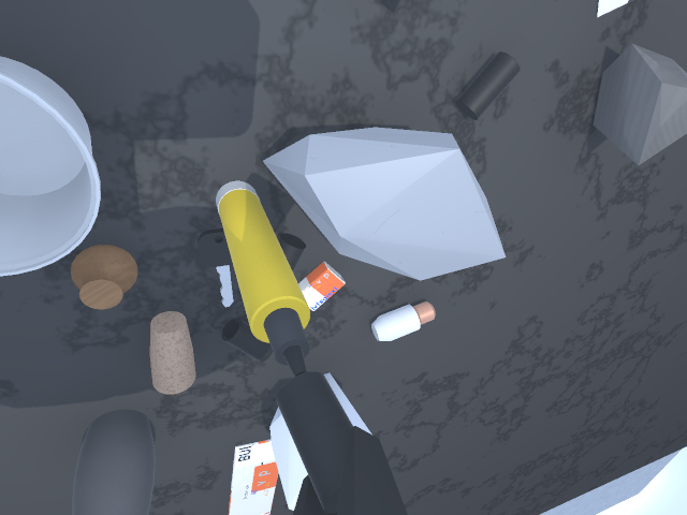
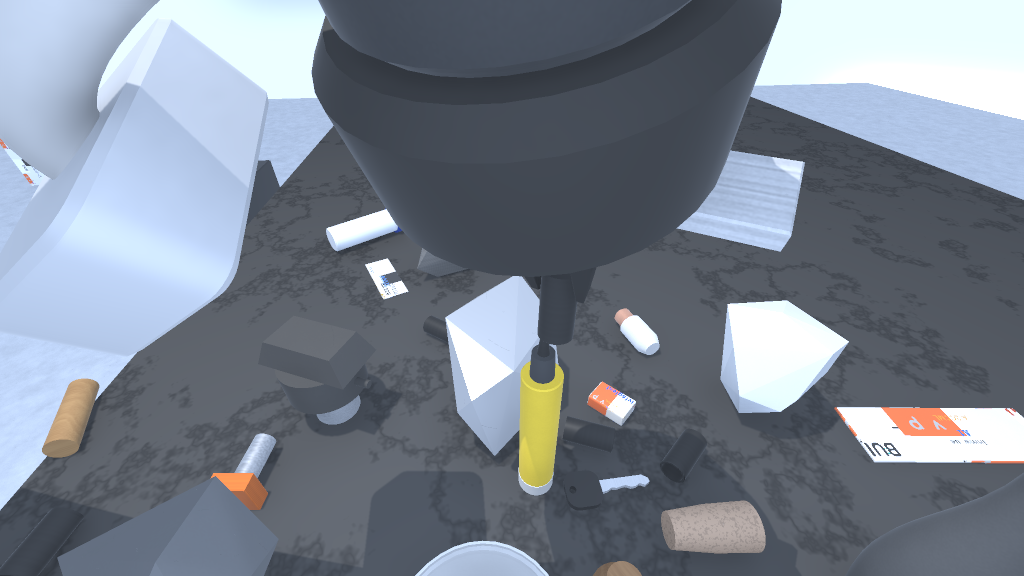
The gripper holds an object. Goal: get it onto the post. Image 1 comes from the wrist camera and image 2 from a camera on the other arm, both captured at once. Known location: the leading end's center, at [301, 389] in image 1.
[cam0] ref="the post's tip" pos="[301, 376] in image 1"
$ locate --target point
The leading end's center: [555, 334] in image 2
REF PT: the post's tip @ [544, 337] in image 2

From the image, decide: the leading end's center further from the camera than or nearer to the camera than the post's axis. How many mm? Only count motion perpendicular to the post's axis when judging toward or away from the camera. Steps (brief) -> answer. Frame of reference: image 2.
Image 2: leading end at [555, 334], post at [544, 337]
Image 1: leading end at [301, 389], post at [301, 376]
Let g be the gap along the axis, d the offset away from image 2's camera, and s the offset to the right in image 2
s ≈ 4.1 mm
In image 2 it looks 1.2 mm out along the axis: 0.73 g + 0.68 d - 0.01 s = 1.2
In image 1 it looks -1.3 mm across the axis (right is positive): 0.88 d - 0.47 s = -1.3
Solving: g = 1.0 mm, d = 0.7 mm
Final answer: Further, 0.7 mm

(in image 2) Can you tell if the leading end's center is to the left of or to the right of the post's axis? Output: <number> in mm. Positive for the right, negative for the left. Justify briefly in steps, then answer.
Leading end at [555, 334], post at [544, 337]
Gap along the axis ≈ 1.0 mm
Pushed straight on, it lands at [554, 336]
Its miss has a component of 10.4 px to the right
Scale that way ≈ 2.53 px/mm
Offset = 10.4 / 2.53 = 4.1 mm
Final answer: +4.1

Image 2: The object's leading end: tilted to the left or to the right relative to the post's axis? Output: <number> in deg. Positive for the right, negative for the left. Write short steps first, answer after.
Leading end at [555, 334]
20 mm back along its center line: [559, 290]
If it were straight, that would be at [558, 294]
The difference has a component of 0.7 px to the right
At about 2.73 px/mm, that's 0.7 / 2.73 = 0.3 mm
Its rear end leans asin(0.3 / 20) = 1° that way, so its leading end points to the left
Final answer: -1

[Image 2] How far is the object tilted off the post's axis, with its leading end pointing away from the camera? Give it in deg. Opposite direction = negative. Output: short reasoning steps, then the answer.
Leading end at [555, 334]
20 mm back along its center line: [559, 290]
If it were straight, that would be at [558, 294]
The difference has a component of 4.2 px further from the camera
At about 1.62 px/mm, that's 4.2 / 1.62 = 2.6 mm
Its rear end leans asin(2.6 / 20) = 7° that way, so its leading end points nearer to the camera
Final answer: -7
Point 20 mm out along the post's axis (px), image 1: [326, 444]
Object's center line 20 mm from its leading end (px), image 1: [335, 457]
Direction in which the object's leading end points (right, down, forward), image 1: [-0.47, -0.55, 0.69]
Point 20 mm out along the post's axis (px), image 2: [547, 297]
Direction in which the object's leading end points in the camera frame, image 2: [-0.02, 0.87, 0.50]
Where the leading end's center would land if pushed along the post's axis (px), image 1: [300, 386]

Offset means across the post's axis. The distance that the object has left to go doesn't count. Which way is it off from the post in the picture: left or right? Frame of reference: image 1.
Left

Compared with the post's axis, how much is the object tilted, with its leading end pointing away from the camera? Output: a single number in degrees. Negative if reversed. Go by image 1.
-4

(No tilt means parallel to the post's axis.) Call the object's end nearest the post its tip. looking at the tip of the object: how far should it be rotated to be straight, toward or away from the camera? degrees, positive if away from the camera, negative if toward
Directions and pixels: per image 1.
+4°
